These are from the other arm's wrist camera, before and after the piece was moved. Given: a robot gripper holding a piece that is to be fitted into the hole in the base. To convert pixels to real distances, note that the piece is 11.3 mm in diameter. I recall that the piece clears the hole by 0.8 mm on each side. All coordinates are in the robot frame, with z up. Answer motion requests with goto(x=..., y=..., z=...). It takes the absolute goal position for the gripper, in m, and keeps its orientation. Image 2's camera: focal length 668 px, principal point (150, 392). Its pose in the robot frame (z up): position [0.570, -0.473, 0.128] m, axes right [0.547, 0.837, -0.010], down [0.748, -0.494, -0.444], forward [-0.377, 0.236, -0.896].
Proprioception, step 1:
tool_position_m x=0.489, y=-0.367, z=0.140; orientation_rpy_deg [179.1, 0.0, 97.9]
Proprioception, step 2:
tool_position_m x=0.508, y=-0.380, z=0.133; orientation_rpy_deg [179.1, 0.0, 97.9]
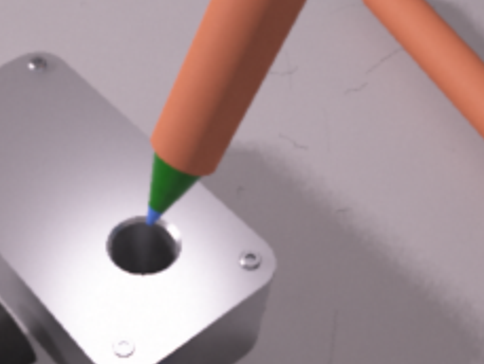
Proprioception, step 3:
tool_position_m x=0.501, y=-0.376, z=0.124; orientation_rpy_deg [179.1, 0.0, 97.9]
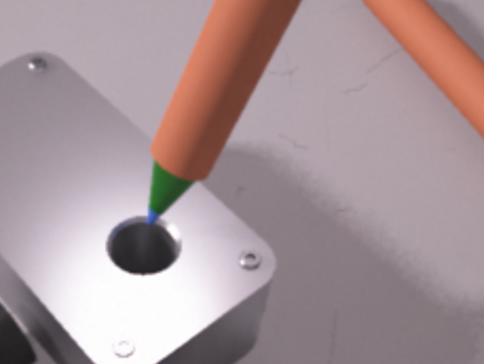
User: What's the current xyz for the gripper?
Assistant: x=0.501, y=-0.376, z=0.124

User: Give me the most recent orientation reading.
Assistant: [179.1, 0.0, 97.9]

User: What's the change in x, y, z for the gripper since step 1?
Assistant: x=0.012, y=-0.009, z=-0.016
